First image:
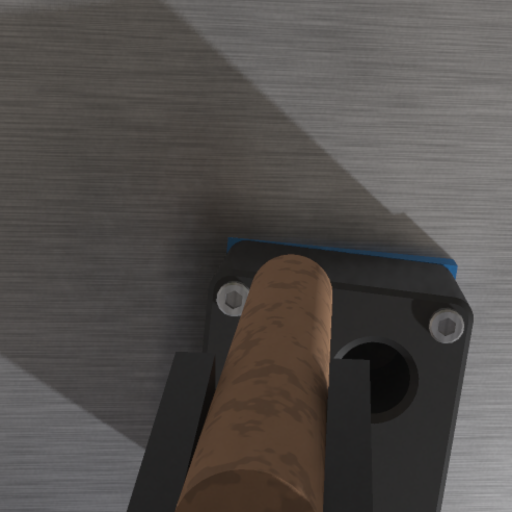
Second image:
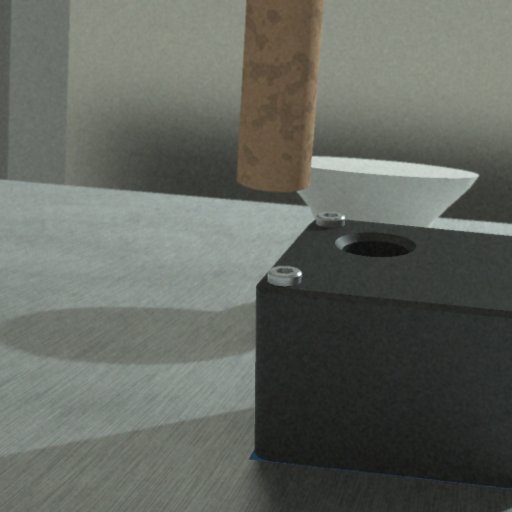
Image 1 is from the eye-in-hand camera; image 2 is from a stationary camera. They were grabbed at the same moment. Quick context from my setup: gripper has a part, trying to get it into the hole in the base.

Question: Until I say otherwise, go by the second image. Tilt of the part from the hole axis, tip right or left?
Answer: left
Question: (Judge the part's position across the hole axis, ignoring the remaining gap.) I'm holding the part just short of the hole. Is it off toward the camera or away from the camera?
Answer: It's off toward the camera.
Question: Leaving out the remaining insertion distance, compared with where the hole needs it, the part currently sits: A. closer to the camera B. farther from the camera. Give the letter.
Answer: A
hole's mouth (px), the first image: (373, 380)
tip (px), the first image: (291, 294)
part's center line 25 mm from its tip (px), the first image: (284, 334)
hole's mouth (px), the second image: (375, 244)
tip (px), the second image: (273, 181)
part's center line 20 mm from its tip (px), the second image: (279, 86)
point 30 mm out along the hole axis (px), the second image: (381, 113)
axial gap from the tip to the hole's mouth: 17.3 mm
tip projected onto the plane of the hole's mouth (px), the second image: (272, 260)
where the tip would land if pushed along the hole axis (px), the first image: (294, 277)
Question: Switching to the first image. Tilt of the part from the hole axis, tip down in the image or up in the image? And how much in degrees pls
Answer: 3 deg up
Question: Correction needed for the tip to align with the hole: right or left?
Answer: right
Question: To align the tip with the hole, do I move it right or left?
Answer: right
